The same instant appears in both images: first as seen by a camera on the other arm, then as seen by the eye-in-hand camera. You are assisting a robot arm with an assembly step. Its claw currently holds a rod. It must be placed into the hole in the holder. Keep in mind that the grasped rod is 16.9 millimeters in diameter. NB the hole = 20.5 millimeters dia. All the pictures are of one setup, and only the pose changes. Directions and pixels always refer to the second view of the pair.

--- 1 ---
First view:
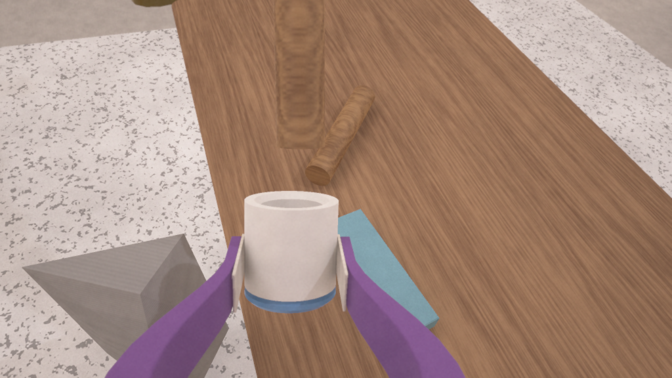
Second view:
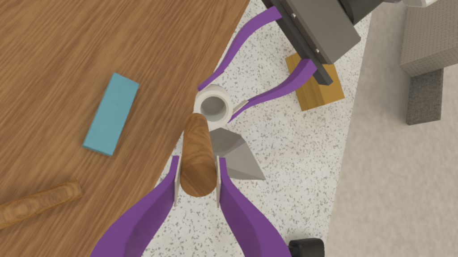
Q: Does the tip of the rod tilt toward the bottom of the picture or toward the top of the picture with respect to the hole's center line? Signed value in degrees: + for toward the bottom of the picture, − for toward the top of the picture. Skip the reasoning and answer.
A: -0.2
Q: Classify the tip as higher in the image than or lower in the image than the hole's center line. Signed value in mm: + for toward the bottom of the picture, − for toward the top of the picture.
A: 6.6
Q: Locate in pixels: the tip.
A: (195, 124)
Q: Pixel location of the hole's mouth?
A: (213, 109)
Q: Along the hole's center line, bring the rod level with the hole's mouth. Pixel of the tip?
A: (196, 118)
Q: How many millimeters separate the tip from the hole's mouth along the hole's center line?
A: 16.2 mm

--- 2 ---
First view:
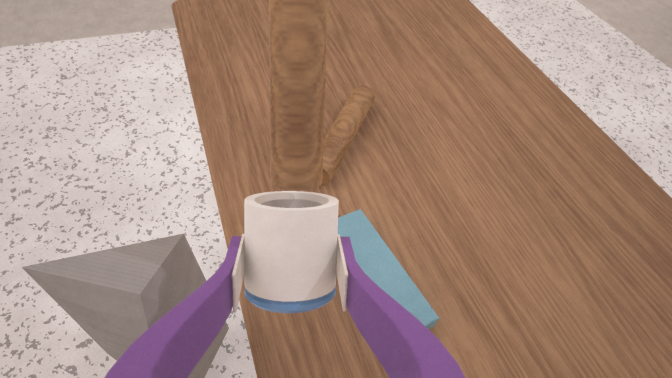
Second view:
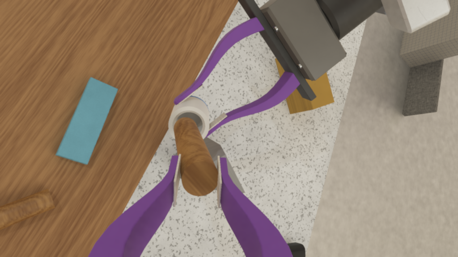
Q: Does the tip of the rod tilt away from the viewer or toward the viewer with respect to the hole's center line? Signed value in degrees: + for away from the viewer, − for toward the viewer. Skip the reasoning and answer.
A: 7.1
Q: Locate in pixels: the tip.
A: (185, 128)
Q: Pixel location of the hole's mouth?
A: (188, 125)
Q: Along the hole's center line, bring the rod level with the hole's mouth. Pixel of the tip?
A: (185, 125)
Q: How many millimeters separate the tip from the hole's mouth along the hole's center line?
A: 5.8 mm

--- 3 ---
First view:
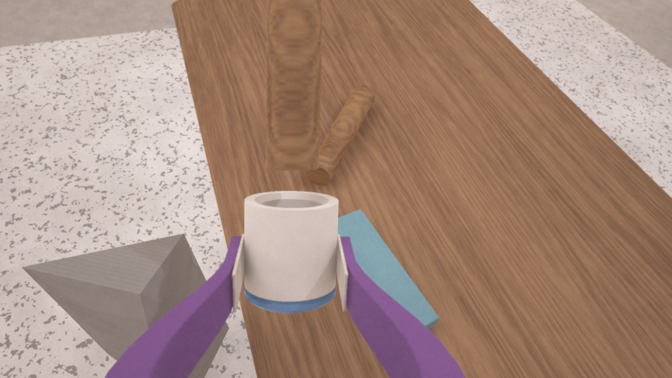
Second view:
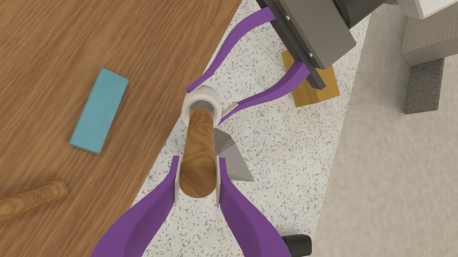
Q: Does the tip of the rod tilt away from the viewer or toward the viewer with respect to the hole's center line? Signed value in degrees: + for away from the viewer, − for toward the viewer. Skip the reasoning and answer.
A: 0.0
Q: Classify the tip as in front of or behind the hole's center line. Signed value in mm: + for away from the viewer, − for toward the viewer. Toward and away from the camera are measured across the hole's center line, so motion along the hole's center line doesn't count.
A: 0.0
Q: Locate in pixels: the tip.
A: (201, 118)
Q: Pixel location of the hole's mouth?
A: (201, 113)
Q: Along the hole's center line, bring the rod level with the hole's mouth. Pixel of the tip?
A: (201, 113)
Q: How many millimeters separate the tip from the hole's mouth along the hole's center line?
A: 10.7 mm
